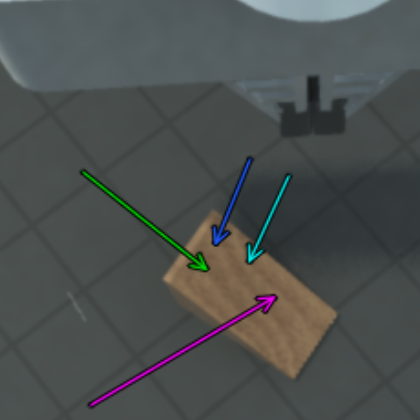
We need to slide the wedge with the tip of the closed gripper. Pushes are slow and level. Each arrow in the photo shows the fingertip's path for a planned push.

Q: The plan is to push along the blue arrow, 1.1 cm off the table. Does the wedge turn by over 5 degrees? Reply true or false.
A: true
